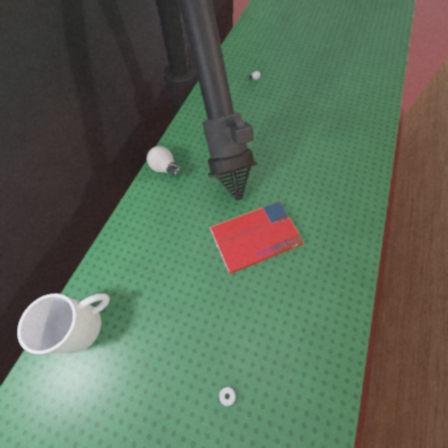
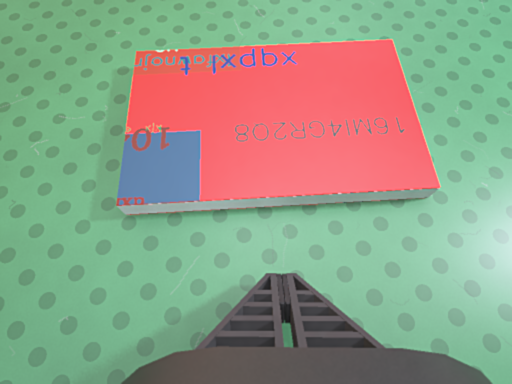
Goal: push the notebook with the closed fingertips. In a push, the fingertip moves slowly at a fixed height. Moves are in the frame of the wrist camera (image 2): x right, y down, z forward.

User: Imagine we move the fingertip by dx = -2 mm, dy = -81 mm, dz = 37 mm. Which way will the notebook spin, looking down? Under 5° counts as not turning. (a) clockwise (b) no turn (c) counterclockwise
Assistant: b

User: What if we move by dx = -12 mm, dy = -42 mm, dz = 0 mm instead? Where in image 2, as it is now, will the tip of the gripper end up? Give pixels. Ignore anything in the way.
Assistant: (252, 184)
